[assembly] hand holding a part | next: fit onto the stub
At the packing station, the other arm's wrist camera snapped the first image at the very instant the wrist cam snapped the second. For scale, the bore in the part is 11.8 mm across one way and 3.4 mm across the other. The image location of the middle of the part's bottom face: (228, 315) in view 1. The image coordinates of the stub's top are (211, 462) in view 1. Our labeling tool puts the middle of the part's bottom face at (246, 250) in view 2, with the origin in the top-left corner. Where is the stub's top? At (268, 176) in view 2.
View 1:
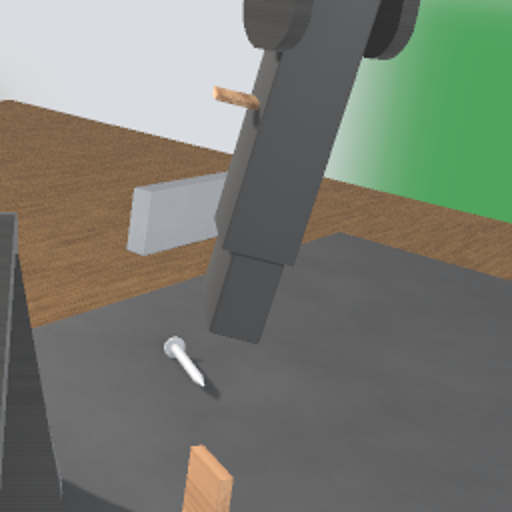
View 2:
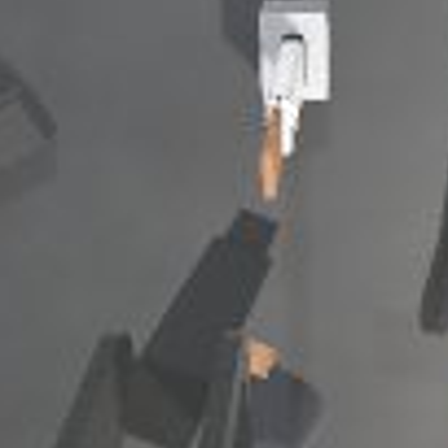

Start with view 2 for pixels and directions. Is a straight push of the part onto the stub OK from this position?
Not yet. Swing the part's tail end 6.9° to the right and 6.3° further from the camera, pivoting on its leading end. Turn it 22.5° anticlockwise, as seen from its tail end. Move the part 1.1 mm to the right and 5.4 mm nearer to the camera. Then push it straight on.
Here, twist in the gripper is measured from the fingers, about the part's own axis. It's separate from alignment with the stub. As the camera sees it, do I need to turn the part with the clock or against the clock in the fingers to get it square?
against
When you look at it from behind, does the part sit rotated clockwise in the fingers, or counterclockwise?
clockwise
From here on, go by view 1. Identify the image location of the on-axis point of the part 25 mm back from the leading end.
(270, 181)
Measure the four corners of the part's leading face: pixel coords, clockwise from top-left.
(200, 289), (247, 300), (259, 345), (208, 332)
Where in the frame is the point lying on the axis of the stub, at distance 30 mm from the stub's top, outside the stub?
(235, 294)
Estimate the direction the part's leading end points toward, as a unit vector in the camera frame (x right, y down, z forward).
[-0.23, 0.94, 0.26]
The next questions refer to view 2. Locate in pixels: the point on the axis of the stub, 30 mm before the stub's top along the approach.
(253, 243)
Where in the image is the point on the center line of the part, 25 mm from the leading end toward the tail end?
(218, 303)
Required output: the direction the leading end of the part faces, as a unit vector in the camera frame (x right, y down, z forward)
[0.09, -0.38, 0.92]
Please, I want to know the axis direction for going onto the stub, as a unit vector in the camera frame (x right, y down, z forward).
[0.00, -0.50, 0.87]
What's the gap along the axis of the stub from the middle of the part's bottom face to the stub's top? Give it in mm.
24.1 mm
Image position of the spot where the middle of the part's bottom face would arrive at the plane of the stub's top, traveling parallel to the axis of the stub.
(258, 196)
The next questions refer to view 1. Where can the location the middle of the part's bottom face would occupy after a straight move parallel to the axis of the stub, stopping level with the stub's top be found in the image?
(210, 446)
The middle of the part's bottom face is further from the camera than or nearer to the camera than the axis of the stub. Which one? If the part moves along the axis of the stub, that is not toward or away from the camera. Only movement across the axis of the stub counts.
further
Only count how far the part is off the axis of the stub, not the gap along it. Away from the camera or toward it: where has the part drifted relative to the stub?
Away from it
